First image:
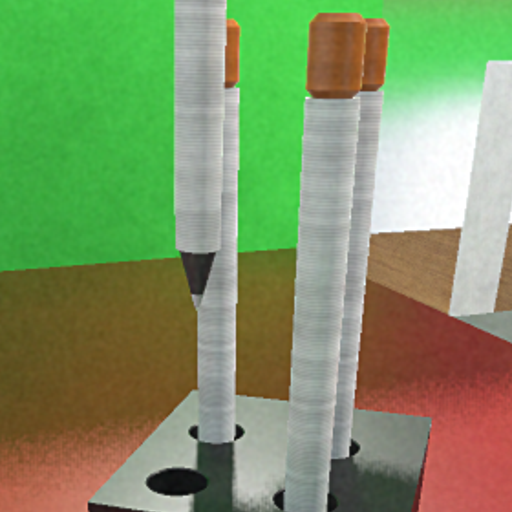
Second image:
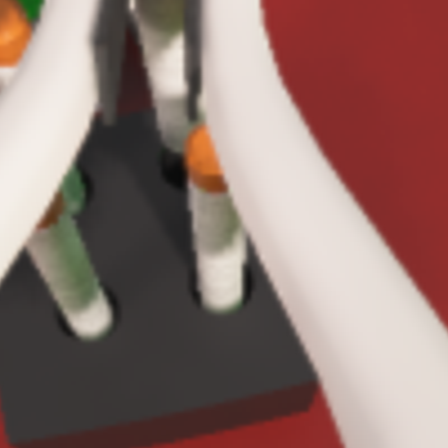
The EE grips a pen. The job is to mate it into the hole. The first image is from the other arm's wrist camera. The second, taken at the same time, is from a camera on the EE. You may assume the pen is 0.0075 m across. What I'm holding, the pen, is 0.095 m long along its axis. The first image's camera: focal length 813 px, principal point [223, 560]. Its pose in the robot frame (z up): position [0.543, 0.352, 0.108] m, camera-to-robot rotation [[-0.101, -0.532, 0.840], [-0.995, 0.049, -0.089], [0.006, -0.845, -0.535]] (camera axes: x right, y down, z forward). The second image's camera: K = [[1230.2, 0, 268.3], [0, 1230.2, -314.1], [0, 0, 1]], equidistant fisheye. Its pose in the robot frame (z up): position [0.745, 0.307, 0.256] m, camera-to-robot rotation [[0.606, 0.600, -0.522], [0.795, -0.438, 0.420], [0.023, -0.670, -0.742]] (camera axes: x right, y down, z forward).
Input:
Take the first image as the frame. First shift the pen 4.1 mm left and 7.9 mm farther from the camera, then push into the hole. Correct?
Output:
No. That move goes the wrong way. Move the pen 4.1 mm left and 7.9 mm closer to the camera. Then guide it straight in.
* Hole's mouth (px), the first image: [177, 481]
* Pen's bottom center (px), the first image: [197, 307]
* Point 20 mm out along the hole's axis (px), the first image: [174, 375]
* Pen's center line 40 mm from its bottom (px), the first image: [200, 30]
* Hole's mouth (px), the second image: [190, 162]
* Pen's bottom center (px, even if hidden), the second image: [189, 152]
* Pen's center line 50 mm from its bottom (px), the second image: [166, 14]
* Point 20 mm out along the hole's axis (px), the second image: [186, 123]
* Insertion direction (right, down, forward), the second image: [-0.02, 0.67, 0.74]
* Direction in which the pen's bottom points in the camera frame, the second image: [0.00, 0.67, 0.75]
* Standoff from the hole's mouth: 29.3 mm
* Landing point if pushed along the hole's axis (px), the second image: [194, 207]
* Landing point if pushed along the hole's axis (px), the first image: [199, 462]
